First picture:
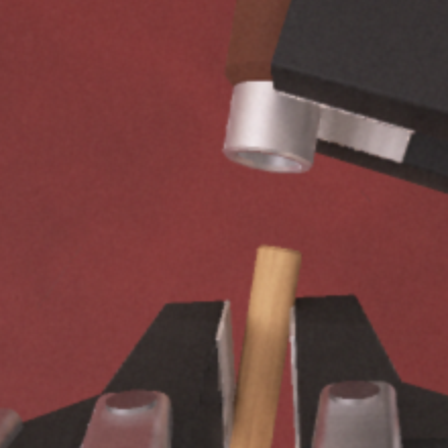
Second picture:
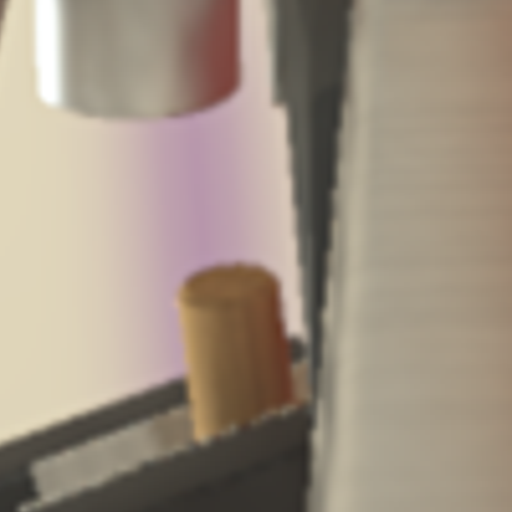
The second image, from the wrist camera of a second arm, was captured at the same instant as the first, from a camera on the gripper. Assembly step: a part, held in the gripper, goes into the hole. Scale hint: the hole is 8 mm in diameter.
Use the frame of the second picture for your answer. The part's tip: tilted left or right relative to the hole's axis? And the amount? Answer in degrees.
Left, 6 deg
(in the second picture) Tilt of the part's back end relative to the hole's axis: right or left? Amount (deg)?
Right, 6 deg
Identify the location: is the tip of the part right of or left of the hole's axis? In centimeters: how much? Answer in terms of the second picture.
Right, 0.5 cm
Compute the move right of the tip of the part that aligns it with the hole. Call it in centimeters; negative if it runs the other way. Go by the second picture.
-0.5
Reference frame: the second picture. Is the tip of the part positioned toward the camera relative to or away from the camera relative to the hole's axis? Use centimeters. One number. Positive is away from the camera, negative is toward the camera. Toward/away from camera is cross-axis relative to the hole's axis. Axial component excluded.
-0.3
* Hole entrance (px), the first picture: (267,162)
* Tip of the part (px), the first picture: (280,248)
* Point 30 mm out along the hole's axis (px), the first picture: (230,389)
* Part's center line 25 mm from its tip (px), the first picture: (251,428)
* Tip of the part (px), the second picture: (227,279)
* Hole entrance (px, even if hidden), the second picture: (141,91)
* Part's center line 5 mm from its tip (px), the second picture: (238,362)
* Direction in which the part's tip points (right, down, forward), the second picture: [-0.13, -0.98, -0.13]
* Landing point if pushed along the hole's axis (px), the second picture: (222,106)
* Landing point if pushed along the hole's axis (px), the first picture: (292,173)
